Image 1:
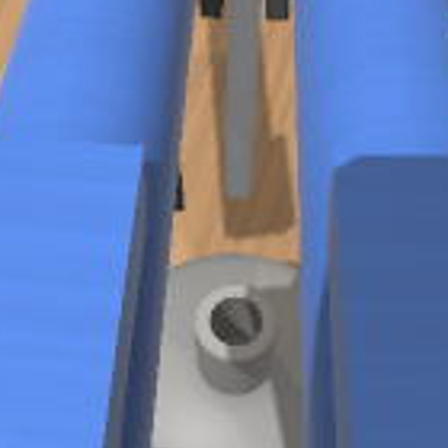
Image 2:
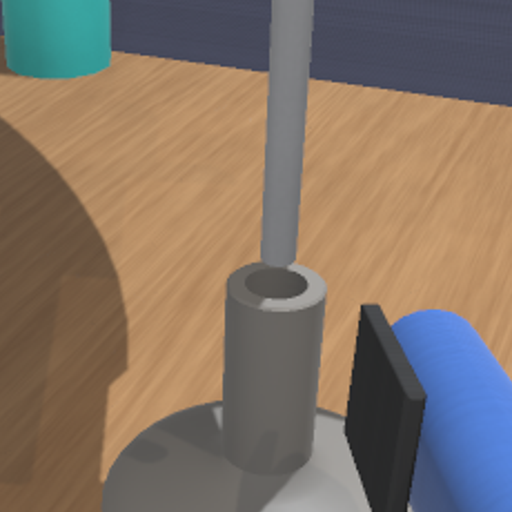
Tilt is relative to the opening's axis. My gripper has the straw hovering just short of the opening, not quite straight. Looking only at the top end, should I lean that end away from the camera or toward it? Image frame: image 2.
Away from the camera.
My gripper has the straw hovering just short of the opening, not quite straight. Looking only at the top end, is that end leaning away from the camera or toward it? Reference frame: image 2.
Toward the camera.
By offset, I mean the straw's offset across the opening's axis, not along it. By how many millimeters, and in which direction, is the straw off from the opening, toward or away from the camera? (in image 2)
20 mm toward the camera
